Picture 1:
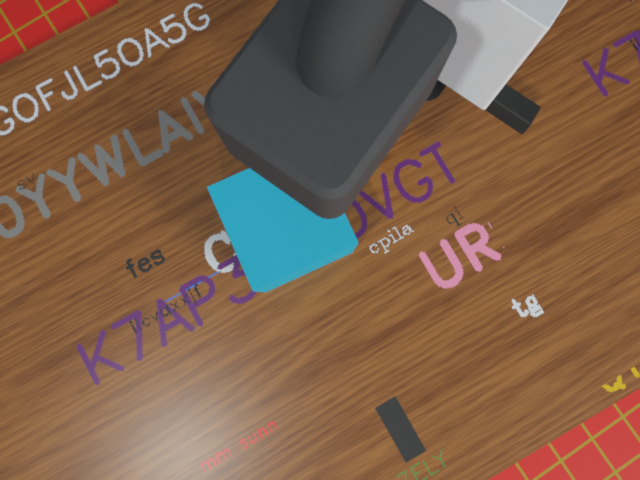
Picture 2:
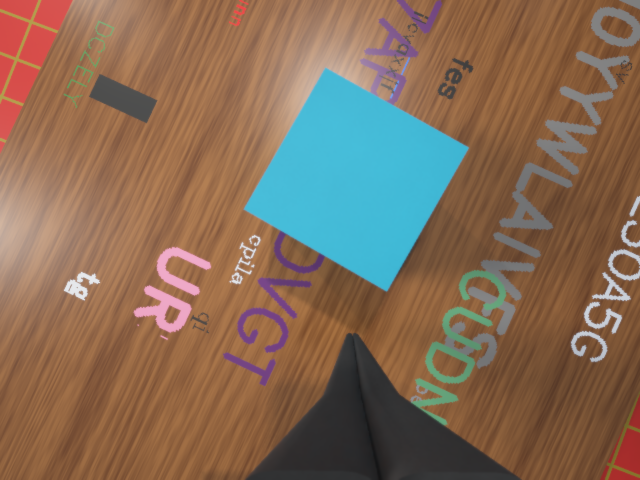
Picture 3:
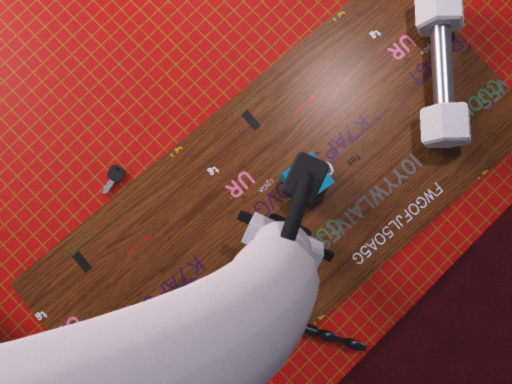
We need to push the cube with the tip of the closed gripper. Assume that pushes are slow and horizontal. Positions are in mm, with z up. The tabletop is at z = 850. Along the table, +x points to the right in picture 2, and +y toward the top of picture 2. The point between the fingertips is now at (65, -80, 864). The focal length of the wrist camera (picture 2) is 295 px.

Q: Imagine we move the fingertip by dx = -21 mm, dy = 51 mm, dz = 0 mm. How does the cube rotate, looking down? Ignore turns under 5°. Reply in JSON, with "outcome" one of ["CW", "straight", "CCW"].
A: {"outcome": "CW"}

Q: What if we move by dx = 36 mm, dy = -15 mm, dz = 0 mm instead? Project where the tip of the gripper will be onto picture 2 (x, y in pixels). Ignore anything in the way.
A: (452, 379)
